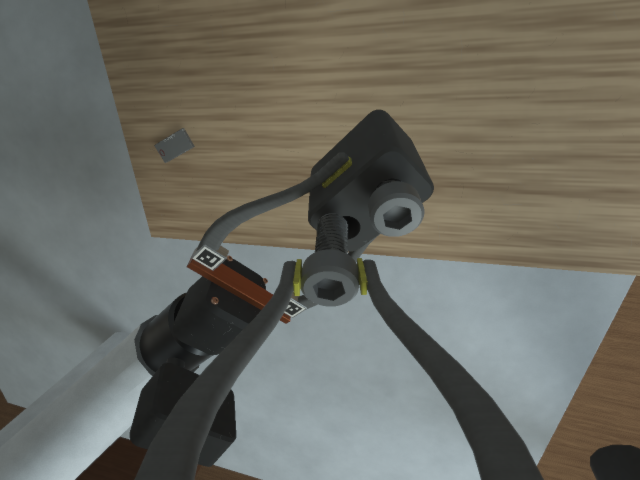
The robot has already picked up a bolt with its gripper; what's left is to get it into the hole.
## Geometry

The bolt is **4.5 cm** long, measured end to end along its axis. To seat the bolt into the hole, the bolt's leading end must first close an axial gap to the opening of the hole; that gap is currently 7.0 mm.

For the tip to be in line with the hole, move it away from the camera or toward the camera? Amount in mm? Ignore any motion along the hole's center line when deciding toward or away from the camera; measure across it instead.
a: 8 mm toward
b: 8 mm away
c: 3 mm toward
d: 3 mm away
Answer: b
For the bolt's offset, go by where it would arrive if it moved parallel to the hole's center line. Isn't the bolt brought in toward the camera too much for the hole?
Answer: Yes
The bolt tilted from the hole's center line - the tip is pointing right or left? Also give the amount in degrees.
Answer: right, 3°
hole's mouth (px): (345, 228)
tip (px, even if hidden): (332, 225)
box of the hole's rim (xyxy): [330, 215, 360, 239]
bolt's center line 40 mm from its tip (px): (329, 280)
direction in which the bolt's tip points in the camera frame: [0.06, -0.63, 0.77]
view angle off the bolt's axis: 37°
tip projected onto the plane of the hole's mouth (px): (332, 217)
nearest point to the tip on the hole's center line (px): (346, 236)
